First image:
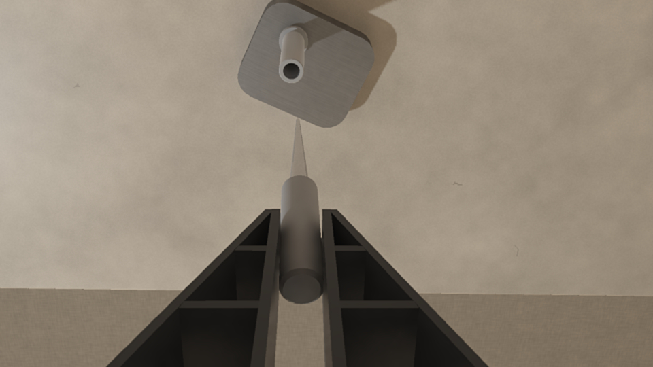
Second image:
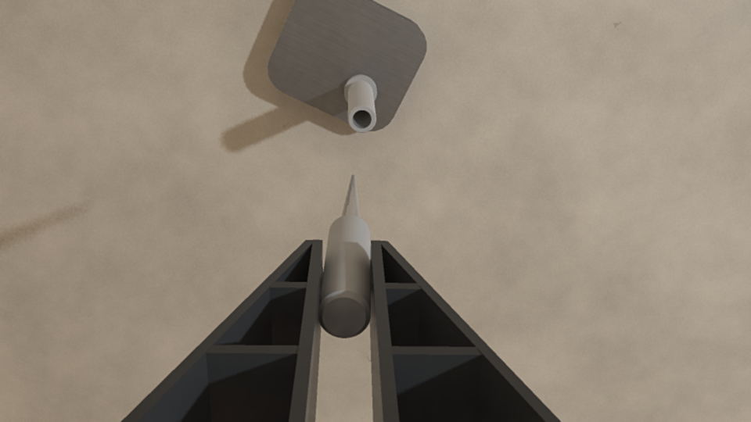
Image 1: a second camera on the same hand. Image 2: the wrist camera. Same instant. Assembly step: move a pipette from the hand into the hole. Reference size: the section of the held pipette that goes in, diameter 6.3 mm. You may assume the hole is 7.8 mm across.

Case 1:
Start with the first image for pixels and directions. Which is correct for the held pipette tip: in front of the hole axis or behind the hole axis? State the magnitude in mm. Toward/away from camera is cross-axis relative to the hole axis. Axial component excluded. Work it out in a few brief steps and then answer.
The first image: leading end at [297, 119], hole at [291, 71]
The second image: leading end at [353, 176], hole at [362, 119]
Let g be the gap along the axis, d the offset away from the first image's camera, and s the offset to the right in the first image
s ≈ 3.6 mm
In the first image it looks 17.3 mm out along the axis: 0.29 g + 0.96 d - 0.02 s = 17.3
In the second image it looks 18.2 mm out along the axis: 0.24 g - 0.96 d - 0.12 s = 18.2
Solving: g = 67.9 mm, d = -2.4 mm
Answer: In front, 2.4 mm

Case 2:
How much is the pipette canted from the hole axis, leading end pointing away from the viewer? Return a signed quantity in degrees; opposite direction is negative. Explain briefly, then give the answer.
If it were straight, the pipette would be seen about 21° from end-on
It's seen about 23° from end-on
Its back end leans 23 - 21 = 2° away from the viewer, so its leading end points toward the viewer
Answer: -2
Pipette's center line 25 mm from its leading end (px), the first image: [298, 150]
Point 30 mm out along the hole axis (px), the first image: [289, 92]
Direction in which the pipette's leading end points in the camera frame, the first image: [-0.05, -0.48, 0.87]
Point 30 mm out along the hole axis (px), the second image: [363, 139]
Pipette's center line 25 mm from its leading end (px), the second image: [351, 200]
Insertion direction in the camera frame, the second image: [-0.03, -0.36, 0.93]
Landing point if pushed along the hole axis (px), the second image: [352, 124]
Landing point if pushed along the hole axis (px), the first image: [299, 66]

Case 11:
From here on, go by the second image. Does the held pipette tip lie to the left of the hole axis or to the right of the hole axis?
Left
